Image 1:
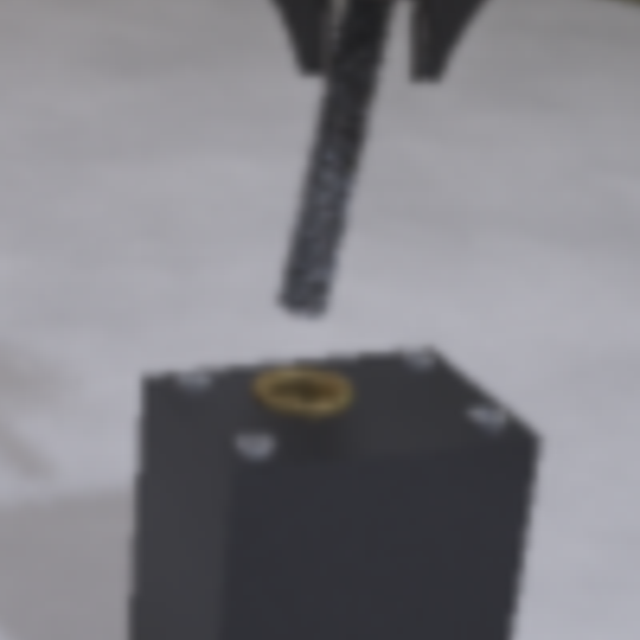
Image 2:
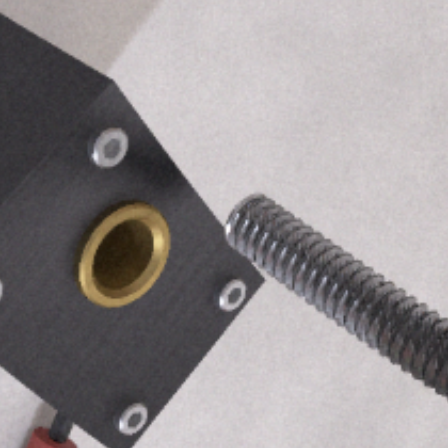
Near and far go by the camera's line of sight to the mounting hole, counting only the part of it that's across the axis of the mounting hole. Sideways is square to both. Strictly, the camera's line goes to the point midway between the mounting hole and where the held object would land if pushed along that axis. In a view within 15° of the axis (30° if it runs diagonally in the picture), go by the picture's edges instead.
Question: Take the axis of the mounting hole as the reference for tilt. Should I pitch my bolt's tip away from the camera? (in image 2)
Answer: Yes.
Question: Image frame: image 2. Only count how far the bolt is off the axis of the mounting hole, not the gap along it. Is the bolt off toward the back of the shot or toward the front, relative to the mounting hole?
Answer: Toward the back
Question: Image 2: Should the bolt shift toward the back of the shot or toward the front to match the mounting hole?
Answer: Toward the front
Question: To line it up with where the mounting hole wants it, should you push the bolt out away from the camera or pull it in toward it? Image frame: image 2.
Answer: Pull in
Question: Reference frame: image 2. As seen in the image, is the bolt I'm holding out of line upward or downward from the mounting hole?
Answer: upward
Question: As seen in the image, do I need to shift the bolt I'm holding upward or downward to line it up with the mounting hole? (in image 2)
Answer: downward
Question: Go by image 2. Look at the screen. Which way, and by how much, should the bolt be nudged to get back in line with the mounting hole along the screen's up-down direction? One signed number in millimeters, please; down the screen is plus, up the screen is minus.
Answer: +12.1 mm
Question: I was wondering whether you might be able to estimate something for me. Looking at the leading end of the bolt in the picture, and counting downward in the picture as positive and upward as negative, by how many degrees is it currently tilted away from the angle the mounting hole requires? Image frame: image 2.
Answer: -4.6°
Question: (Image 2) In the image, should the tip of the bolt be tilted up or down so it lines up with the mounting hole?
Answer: down
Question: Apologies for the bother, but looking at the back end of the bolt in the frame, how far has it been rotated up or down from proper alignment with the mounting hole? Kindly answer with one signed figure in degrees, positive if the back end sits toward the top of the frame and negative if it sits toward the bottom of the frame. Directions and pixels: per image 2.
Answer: -4.6°
